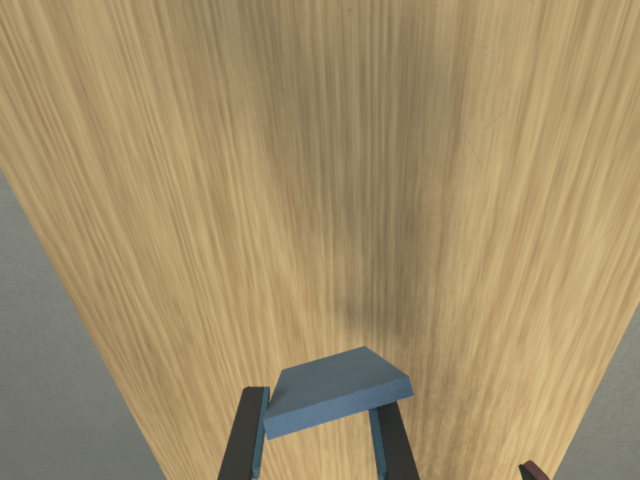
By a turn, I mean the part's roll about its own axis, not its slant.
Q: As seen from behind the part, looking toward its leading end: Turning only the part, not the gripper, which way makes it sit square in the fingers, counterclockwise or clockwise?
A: clockwise

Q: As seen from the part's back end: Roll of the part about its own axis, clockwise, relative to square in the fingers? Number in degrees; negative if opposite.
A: -17

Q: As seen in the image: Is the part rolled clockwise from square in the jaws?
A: no
